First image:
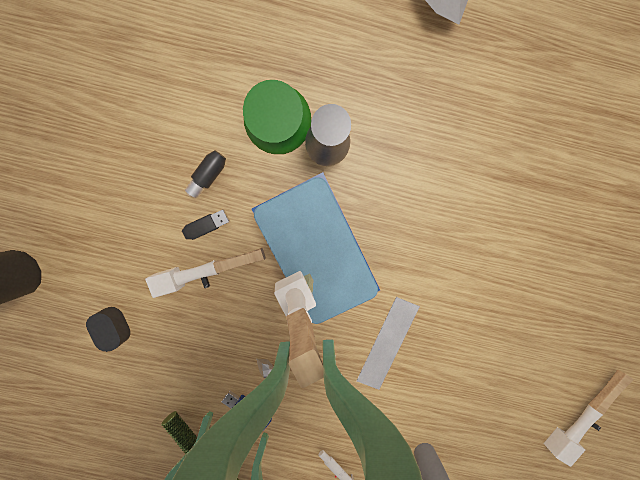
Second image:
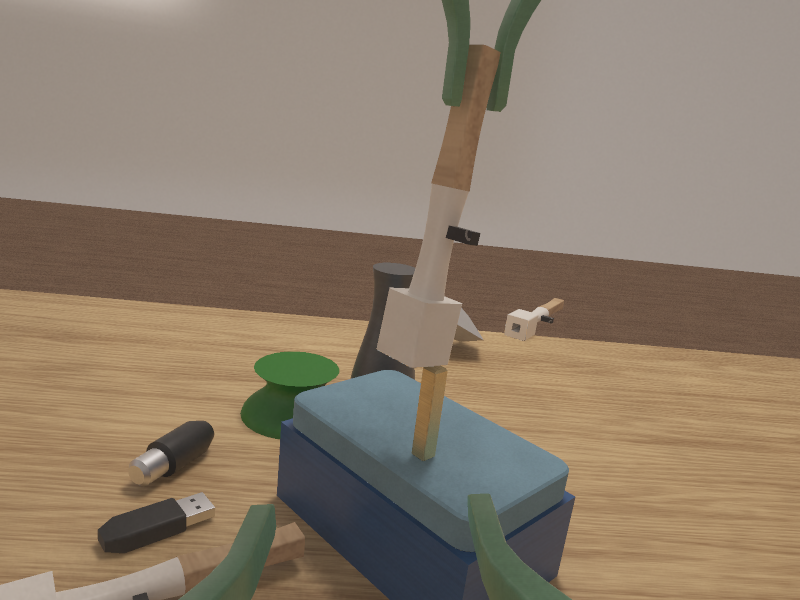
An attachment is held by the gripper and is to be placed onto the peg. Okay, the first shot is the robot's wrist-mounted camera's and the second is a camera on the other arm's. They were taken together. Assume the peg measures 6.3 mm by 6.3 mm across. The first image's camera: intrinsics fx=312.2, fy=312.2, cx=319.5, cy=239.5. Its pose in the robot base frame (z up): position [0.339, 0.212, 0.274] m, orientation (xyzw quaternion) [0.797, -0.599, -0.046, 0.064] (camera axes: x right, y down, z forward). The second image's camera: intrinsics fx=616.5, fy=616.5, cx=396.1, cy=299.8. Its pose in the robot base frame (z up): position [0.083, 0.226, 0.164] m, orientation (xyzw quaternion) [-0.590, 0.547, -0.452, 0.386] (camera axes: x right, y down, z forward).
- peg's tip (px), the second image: [435, 367]
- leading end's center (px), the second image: [412, 357]
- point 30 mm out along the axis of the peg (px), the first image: [304, 311]
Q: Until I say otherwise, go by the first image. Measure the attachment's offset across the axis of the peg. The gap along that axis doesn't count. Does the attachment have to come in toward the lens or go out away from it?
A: out
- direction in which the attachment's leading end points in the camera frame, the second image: [-0.21, 0.96, 0.19]
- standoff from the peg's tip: 2.2 mm
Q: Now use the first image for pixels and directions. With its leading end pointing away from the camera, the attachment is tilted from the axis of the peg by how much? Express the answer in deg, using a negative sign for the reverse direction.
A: +5
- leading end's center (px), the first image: [293, 289]
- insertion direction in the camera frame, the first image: [0.00, -0.16, 0.99]
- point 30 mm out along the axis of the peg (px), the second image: [447, 281]
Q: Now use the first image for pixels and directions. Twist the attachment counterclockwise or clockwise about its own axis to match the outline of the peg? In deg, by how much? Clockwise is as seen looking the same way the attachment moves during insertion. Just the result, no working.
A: counterclockwise, 1°
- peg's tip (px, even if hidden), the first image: [306, 293]
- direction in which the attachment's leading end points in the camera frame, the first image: [-0.13, -0.09, 0.99]
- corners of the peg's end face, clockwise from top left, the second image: [425, 365], [435, 362], [446, 368], [435, 371]
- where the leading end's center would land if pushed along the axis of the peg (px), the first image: [294, 288]
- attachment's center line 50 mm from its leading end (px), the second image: [444, 211]
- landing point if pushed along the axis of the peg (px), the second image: [411, 363]
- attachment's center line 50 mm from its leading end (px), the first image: [298, 315]
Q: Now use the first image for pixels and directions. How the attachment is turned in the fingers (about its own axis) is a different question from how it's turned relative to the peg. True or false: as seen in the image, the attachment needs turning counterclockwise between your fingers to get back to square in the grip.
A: False
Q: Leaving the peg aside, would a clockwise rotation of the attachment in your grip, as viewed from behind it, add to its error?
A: No
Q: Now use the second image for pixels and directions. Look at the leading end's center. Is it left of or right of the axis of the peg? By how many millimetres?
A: left, 8.4 mm
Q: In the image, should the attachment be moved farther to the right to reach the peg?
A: Yes
